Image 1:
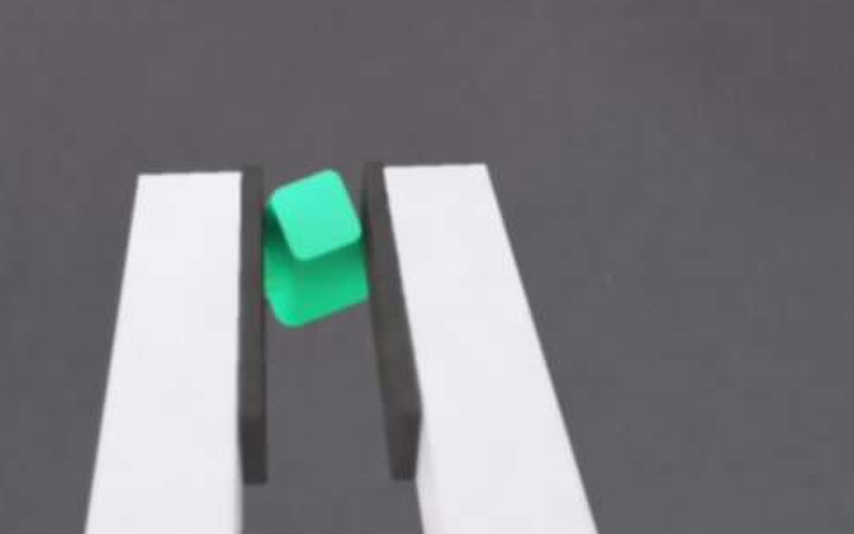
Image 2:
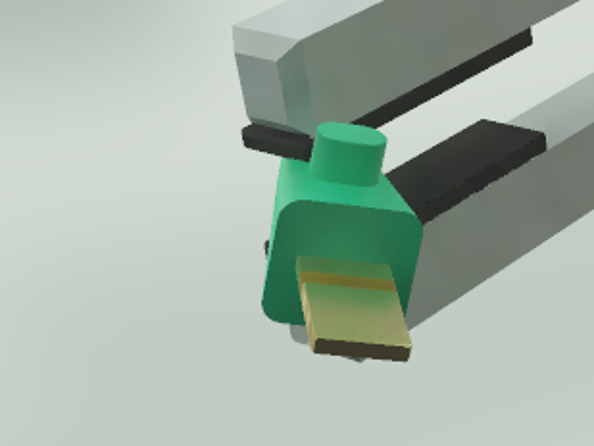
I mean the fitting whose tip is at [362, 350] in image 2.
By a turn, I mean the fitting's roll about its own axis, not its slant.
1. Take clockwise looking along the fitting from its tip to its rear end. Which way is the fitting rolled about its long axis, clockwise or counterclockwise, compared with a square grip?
clockwise
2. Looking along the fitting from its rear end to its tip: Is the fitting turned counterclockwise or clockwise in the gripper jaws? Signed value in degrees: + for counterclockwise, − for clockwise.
20
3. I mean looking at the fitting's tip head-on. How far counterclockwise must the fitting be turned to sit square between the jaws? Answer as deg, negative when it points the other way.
20
